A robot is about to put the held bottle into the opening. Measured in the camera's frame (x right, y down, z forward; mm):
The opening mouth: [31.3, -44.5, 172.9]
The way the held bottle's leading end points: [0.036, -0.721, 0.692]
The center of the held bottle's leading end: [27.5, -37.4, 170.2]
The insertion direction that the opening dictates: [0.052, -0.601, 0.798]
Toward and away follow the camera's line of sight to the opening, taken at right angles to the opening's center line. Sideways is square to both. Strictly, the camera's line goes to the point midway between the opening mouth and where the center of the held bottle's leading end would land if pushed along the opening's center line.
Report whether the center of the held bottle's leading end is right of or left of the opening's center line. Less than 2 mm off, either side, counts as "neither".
left

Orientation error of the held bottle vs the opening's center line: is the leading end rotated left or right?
right

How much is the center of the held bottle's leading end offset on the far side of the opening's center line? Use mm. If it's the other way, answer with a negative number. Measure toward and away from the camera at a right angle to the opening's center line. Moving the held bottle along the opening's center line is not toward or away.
2.8

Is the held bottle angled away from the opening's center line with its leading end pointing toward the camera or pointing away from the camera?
toward
